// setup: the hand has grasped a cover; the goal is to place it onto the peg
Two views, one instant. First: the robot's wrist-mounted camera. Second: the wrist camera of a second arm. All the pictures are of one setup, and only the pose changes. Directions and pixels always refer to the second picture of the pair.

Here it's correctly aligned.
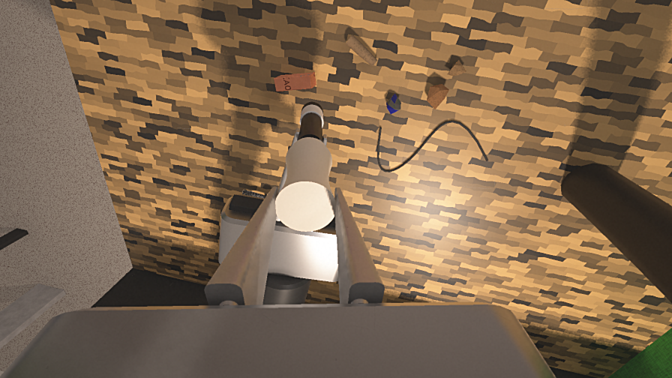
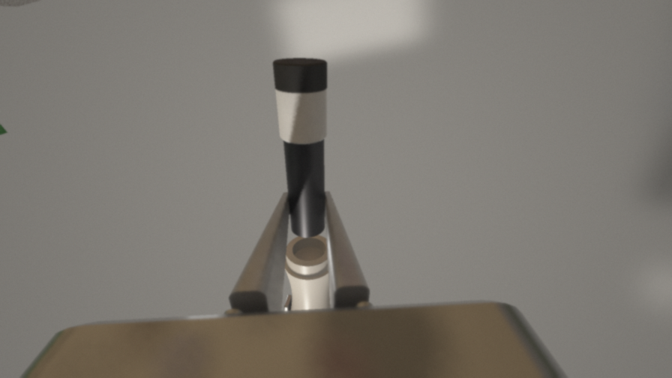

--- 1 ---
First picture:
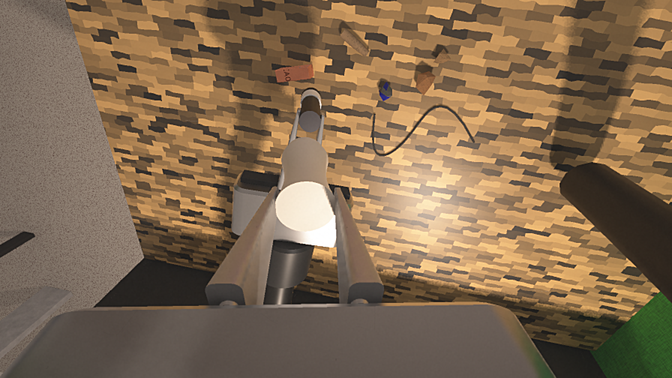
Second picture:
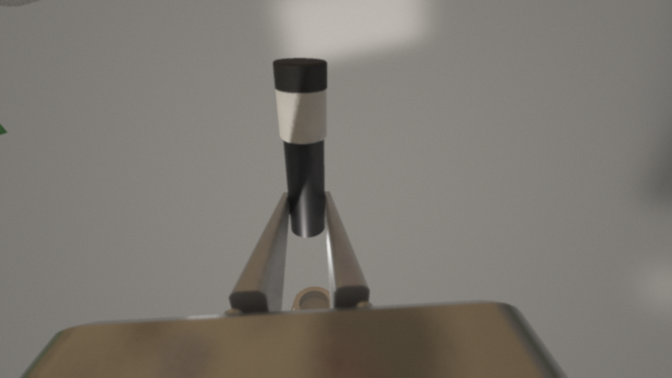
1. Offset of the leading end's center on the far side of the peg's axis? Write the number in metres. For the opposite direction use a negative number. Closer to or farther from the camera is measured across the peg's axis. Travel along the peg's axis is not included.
-0.0044
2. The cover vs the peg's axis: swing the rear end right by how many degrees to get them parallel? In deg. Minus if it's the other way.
2
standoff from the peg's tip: 0.0587 m
